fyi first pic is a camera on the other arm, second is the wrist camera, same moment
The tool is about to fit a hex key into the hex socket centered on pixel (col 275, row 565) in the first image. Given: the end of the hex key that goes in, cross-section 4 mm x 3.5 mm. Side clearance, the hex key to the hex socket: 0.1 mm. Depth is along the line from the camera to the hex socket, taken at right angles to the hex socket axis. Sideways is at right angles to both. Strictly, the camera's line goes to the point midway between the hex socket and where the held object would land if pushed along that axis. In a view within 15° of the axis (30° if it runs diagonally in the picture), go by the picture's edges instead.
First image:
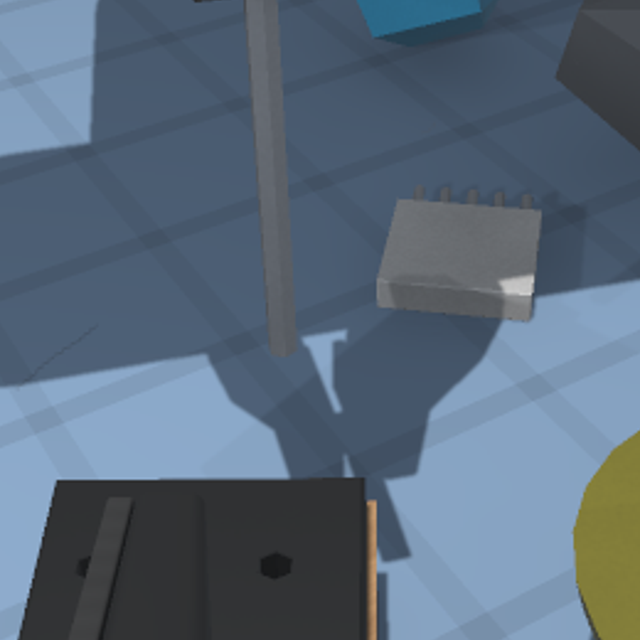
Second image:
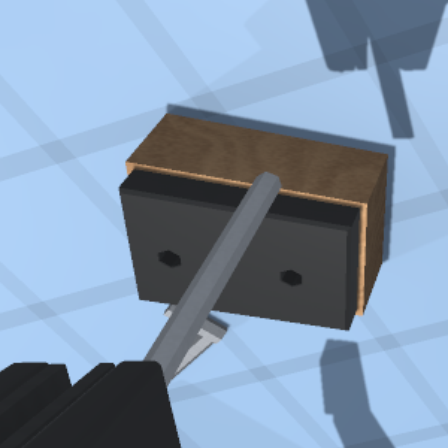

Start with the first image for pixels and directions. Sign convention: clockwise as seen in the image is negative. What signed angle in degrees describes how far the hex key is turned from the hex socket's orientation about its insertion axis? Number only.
14.0
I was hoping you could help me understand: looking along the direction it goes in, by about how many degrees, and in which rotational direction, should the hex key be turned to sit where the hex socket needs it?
14.0° clockwise
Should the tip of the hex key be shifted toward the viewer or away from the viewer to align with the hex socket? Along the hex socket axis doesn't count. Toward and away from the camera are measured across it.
Toward
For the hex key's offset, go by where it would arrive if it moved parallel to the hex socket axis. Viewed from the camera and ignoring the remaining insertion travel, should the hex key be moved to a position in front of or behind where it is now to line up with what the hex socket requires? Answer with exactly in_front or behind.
in_front
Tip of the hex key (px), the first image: [283, 349]
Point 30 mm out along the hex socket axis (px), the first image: [260, 377]
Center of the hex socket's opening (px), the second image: [291, 278]
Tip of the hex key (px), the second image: [269, 180]
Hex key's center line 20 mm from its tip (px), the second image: [222, 261]
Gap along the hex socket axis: 8 mm
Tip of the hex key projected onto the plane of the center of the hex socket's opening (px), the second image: [286, 152]
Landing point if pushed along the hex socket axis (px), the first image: [286, 395]
